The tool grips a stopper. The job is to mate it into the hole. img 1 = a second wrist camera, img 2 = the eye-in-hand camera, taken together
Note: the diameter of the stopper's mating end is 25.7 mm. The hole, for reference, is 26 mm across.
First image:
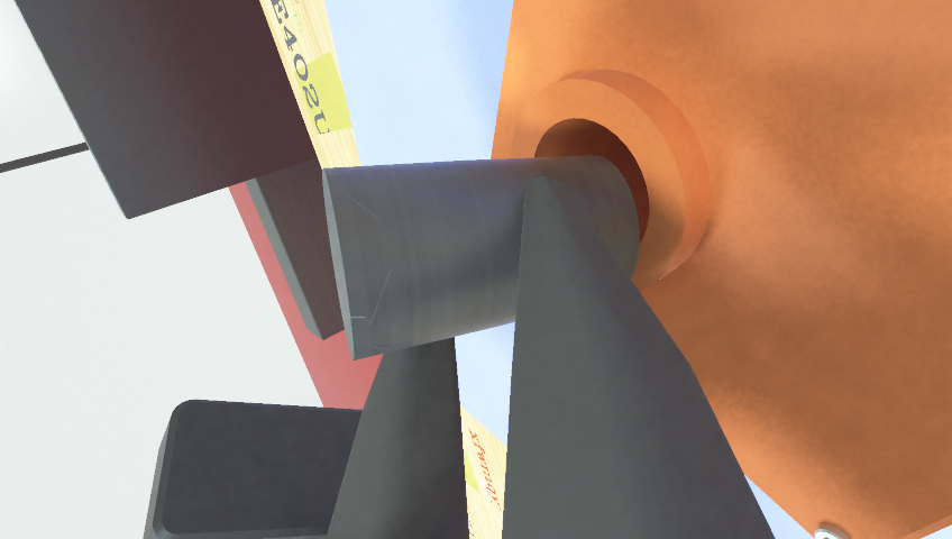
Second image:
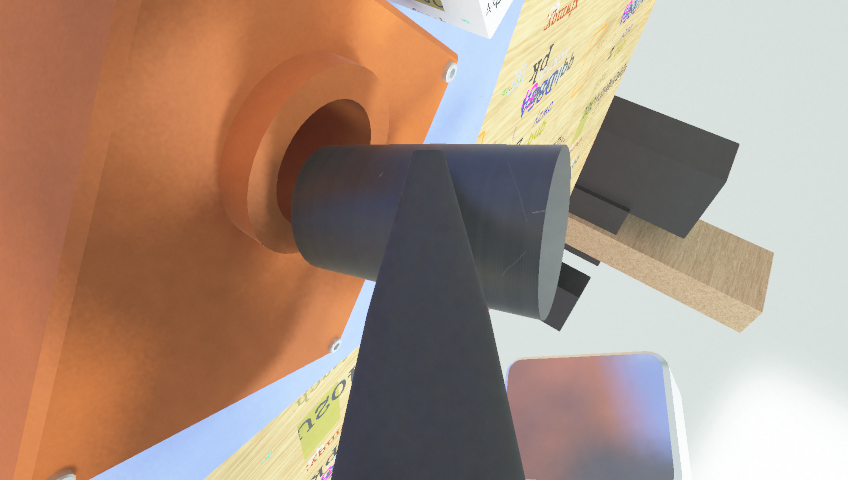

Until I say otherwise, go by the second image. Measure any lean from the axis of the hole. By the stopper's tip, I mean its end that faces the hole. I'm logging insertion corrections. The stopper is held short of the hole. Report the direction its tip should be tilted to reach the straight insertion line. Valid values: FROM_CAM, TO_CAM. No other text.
TO_CAM
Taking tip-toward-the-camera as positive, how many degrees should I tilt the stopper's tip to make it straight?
5 degrees
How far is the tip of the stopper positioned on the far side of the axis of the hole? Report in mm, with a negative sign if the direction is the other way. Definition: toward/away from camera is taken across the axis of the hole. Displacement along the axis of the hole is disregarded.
+1
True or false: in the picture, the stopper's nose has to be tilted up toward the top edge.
True
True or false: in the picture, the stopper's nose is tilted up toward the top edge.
False
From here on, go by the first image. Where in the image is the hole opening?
(585, 193)
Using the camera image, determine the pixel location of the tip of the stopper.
(596, 227)
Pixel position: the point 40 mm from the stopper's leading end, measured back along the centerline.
(350, 263)
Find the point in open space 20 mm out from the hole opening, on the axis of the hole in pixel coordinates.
(498, 236)
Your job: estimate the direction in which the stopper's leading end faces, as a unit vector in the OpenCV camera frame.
[0.95, -0.15, 0.29]
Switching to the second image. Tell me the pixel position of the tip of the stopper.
(331, 207)
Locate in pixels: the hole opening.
(328, 165)
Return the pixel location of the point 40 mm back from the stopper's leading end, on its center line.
(544, 232)
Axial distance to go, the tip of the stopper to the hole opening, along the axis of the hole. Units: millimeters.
4 mm
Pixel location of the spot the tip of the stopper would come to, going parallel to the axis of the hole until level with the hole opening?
(314, 197)
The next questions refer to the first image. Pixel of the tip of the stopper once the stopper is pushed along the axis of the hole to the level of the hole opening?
(613, 218)
